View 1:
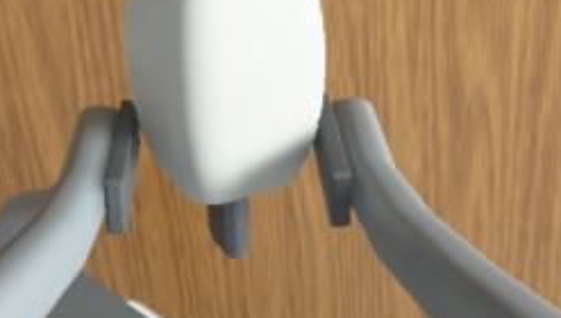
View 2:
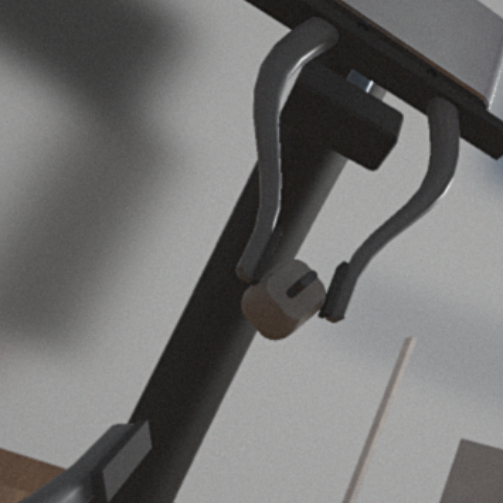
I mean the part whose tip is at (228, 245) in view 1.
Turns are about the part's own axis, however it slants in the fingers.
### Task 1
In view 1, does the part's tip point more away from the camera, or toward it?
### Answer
away

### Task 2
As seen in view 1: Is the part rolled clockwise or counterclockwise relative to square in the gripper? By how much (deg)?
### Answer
26° counterclockwise
